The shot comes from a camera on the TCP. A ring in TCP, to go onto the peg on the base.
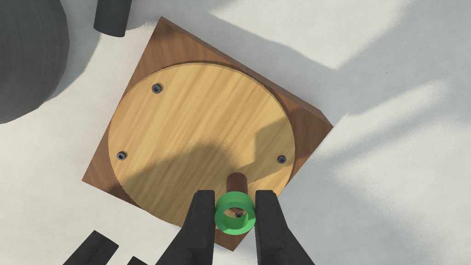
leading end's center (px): [235, 207]
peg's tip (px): [237, 205]
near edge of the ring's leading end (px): [234, 190]
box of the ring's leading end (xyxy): [215, 191, 254, 222]
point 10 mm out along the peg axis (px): [237, 219]
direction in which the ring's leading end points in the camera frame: [0.00, -0.39, 0.92]
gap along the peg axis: 6 mm
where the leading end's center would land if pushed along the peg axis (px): [235, 200]
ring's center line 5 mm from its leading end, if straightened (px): [235, 214]
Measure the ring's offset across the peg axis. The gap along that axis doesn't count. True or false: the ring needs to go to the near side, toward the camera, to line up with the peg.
False
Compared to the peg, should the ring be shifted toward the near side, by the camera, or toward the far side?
Toward the far side, 4 mm.
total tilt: 0°
